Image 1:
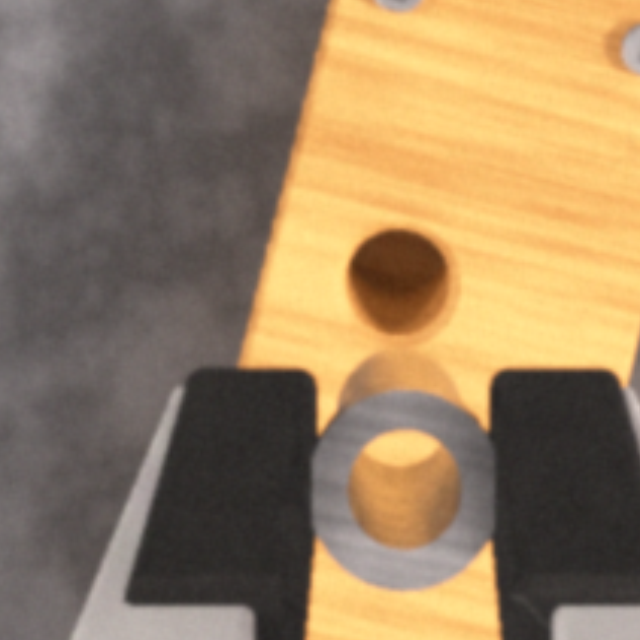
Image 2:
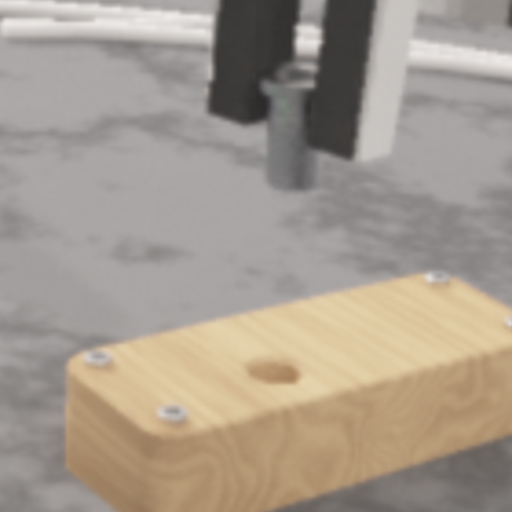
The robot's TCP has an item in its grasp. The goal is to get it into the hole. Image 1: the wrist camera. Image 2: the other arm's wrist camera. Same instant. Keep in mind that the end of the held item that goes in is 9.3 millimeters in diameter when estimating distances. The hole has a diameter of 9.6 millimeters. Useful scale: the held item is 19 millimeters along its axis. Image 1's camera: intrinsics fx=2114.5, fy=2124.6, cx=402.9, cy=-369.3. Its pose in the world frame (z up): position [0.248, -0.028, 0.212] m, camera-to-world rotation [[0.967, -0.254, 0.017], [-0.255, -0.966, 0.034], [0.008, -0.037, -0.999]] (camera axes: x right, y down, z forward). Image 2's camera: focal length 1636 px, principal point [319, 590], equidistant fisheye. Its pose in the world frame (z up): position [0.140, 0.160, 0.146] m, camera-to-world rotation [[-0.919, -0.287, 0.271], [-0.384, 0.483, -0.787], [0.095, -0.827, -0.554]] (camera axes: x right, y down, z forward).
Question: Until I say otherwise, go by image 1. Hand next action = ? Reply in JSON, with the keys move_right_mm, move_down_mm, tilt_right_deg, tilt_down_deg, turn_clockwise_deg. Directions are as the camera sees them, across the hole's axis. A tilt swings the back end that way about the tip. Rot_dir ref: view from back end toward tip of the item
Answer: {"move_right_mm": 0.0, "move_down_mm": 0.0, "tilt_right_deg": -1, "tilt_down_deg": 4, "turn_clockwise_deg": 0}
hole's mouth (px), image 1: [397, 284]
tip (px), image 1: [399, 413]
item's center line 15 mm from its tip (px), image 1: [403, 473]
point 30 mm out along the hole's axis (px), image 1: [399, 392]
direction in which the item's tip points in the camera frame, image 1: [-0.02, 0.10, 0.99]
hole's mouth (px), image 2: [275, 369]
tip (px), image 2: [293, 181]
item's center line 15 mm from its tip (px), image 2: [297, 96]
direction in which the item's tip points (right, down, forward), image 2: [-0.05, 0.81, 0.59]
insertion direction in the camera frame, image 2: [-0.10, 0.83, 0.55]
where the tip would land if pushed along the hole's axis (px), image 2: [275, 369]
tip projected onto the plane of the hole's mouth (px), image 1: [397, 284]
